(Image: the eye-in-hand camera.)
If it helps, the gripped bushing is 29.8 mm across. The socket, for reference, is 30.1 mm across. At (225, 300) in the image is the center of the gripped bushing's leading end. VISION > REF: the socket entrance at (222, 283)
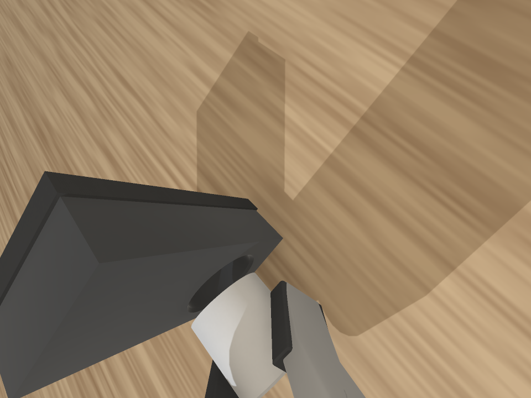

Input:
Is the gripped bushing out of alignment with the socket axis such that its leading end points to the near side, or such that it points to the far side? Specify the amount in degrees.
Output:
Near side, 3°
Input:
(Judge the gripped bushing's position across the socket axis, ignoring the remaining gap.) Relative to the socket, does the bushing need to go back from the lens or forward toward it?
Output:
Back from the lens, 4 mm.
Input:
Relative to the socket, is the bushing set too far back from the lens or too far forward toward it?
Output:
Too far forward toward the lens, 4 mm.
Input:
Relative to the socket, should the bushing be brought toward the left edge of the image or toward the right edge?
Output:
It should be brought toward the right edge.
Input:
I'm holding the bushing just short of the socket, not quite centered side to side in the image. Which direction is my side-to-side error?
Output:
Leftward.
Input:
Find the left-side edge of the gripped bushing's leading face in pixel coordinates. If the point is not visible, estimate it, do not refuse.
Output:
(192, 328)
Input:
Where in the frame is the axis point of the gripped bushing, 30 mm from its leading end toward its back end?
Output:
(279, 370)
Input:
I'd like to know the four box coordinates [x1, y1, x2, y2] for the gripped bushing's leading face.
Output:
[191, 272, 255, 328]
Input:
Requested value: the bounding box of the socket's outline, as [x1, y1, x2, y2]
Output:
[190, 256, 251, 310]
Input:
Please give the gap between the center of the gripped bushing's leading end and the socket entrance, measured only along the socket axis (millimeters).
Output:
7 mm
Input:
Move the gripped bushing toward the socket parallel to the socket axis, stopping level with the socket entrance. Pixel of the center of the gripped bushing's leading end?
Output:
(214, 286)
